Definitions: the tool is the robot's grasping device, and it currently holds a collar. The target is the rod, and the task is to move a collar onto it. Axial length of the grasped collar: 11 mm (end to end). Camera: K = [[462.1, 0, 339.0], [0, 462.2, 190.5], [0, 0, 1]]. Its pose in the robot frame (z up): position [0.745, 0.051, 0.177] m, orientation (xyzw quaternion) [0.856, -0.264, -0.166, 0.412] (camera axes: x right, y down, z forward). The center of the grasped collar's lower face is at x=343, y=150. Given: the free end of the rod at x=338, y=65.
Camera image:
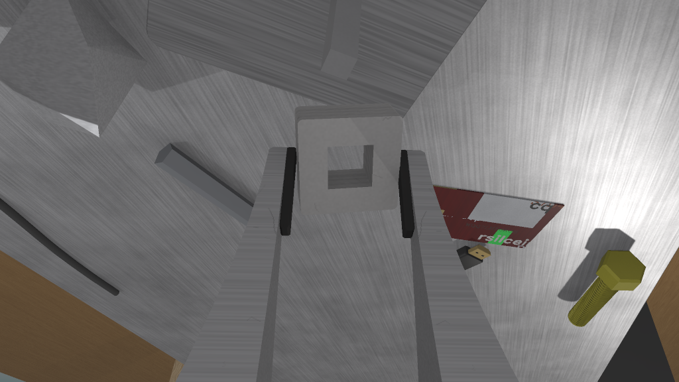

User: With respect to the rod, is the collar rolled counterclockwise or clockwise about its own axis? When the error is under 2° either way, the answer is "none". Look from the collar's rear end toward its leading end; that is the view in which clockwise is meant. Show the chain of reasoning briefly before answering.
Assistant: Across its leading end, its midline runs from x=296, y=152 to x=388, y=148
Matched to the rod, that would run from x=298, y=136 to x=385, y=163
So it's rolled about 20° counterclockwise
=> Counterclockwise
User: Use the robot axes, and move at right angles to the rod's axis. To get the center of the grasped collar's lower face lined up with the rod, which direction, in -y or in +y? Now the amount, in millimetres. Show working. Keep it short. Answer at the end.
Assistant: Move right ≈ -3.2 mm, along [0.76, -0.65, 0.00]
Move away from the camera ≈ -8.5 mm, along [-0.65, -0.76, 0.00]
y: -3.2 × -0.65 + -8.5 × -0.76 = 8.5 mm
=> +y, 8.5 mm
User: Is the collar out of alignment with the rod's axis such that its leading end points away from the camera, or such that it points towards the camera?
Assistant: Away
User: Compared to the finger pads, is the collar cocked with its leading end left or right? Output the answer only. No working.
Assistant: Left
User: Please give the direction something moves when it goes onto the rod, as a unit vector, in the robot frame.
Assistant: [0.00, 0.00, -1.00]
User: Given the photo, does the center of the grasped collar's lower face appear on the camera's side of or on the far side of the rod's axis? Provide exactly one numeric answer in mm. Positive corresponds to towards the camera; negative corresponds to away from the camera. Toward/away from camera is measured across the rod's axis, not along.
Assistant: -8.5
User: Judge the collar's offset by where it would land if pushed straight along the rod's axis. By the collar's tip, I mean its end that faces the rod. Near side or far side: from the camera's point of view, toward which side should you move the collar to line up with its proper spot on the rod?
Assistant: Near side
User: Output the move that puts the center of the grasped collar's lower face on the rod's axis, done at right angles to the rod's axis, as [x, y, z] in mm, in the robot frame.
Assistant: [3.0, 8.5, 0.0]
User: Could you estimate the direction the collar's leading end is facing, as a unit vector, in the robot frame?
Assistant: [-0.43, -0.24, -0.87]
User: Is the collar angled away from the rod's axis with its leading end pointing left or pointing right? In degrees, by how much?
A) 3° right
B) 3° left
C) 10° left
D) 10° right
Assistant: C
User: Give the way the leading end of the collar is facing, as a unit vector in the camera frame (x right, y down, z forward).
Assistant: [-0.15, -0.43, 0.89]
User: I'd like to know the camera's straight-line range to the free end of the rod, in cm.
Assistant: 12.8 cm
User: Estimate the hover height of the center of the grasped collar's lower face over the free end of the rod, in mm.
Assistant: 22.6 mm
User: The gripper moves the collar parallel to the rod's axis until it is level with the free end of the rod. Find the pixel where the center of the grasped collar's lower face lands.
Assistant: x=348, y=90
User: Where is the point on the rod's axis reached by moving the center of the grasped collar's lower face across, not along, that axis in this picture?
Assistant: x=332, y=125
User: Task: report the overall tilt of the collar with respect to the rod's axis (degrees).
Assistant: 29°
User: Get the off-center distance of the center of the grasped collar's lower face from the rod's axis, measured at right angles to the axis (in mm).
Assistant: 9.1 mm
